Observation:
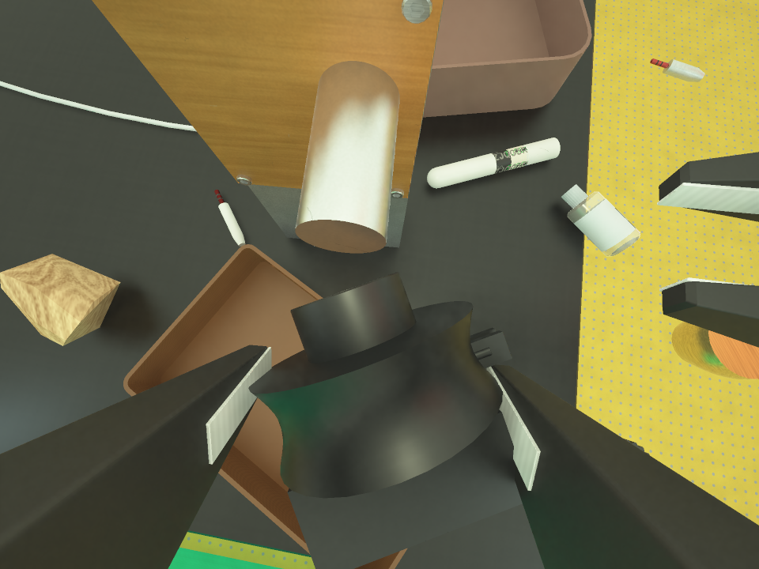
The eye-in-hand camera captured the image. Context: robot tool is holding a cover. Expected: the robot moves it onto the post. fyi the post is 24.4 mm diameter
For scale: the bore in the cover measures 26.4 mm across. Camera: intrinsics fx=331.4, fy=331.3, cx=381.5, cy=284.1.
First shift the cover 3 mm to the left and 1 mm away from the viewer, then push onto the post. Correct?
Not yet. Swing the cover's tail end 27 deg to the left and 11 deg toward the viewer, pivoting on its leading end. Then make that move, and guide it straight on.
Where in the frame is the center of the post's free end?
[341, 238]
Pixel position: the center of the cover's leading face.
[345, 290]
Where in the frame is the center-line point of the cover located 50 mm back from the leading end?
[410, 470]
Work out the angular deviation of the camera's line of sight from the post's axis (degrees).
70 deg
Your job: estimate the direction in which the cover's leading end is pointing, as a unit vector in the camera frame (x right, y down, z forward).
[-0.34, -0.94, -0.02]
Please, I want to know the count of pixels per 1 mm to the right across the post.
3.8
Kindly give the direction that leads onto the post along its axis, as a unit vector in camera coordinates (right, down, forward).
[0.09, -0.97, 0.22]
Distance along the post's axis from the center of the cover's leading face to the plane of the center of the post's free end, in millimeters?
14 mm
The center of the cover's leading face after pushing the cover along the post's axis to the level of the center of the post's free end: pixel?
[351, 238]
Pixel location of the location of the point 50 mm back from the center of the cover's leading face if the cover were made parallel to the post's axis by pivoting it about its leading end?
[319, 507]
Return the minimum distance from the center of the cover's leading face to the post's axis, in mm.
3 mm
